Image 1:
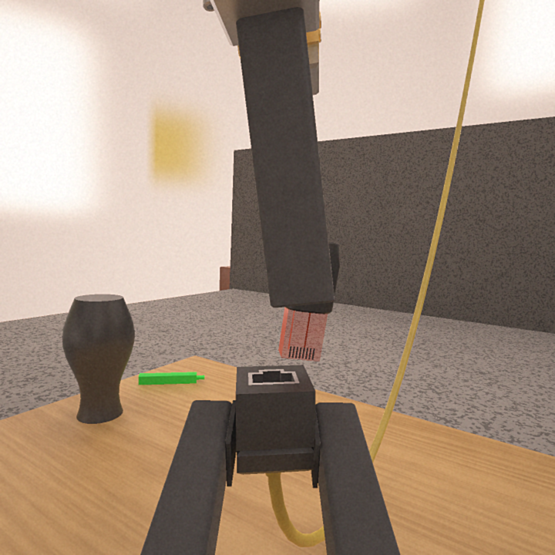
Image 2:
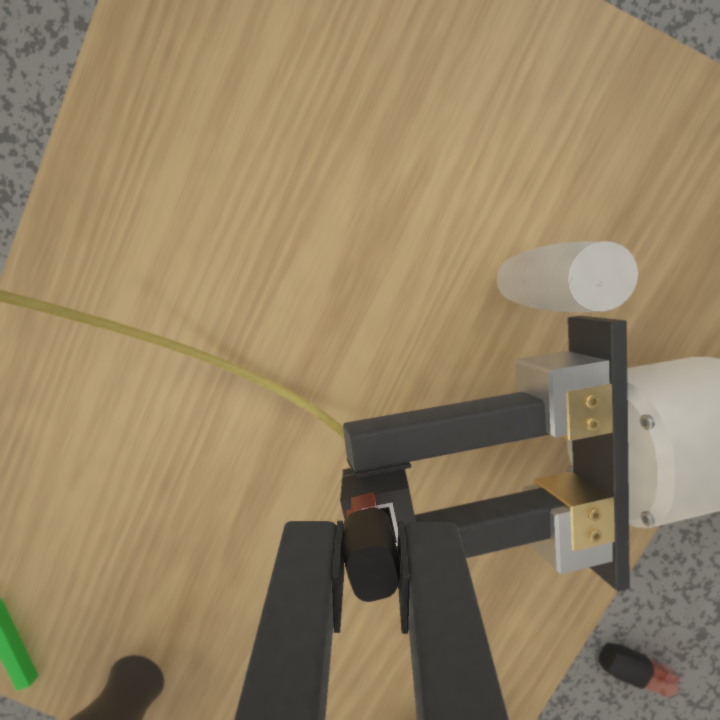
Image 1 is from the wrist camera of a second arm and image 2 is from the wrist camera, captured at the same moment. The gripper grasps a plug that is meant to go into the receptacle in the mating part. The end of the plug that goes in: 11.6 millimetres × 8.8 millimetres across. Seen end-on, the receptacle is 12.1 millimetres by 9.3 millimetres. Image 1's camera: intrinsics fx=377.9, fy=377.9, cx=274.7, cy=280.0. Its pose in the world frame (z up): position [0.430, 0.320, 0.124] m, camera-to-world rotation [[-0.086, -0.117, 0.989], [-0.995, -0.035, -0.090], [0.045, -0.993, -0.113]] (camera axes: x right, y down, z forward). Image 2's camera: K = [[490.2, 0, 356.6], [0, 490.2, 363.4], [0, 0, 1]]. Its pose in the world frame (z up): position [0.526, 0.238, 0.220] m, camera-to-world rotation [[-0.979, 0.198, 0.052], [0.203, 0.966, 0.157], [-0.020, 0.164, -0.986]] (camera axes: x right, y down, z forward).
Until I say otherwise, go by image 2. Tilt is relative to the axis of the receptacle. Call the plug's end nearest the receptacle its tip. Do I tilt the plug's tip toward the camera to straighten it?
Yes.
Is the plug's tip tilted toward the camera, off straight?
No.
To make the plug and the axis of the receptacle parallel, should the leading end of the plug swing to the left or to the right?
right
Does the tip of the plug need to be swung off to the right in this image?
Yes.
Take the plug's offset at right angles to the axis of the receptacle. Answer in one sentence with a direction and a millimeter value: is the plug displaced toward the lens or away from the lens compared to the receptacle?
It is displaced 7.5 mm toward the lens.
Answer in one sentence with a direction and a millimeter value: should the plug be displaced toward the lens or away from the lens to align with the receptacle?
It should be displaced 7.5 mm away from the lens.
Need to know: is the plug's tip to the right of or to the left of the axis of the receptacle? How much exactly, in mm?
4.0 mm left
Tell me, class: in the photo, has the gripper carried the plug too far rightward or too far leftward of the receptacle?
It has carried it too far leftward.
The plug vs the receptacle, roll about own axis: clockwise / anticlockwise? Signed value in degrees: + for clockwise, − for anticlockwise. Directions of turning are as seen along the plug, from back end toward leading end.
-2
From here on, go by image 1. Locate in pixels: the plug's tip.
[298, 356]
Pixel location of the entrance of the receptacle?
[272, 377]
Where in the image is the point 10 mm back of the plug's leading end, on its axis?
[303, 324]
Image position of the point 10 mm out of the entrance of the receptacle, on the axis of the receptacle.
[272, 344]
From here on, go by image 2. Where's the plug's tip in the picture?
[367, 513]
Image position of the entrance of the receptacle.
[381, 526]
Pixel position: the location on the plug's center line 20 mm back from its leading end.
[369, 544]
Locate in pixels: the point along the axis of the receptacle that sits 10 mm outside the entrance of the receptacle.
[383, 545]
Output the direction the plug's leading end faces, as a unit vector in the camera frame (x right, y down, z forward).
[-0.01, -0.06, 1.00]
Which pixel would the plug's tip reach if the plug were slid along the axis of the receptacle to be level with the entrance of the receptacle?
[366, 504]
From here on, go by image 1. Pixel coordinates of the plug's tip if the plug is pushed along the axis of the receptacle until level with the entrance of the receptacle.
[298, 373]
